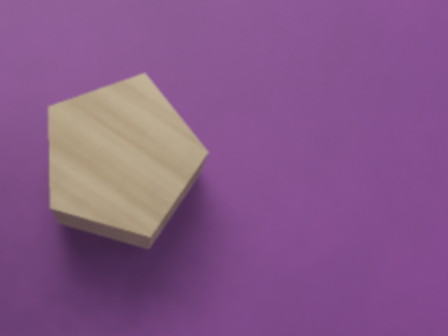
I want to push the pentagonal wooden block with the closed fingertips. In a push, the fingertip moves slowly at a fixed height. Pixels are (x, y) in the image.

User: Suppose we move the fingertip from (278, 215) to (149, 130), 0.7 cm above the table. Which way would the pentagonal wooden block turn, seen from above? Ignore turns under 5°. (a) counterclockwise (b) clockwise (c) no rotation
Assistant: a
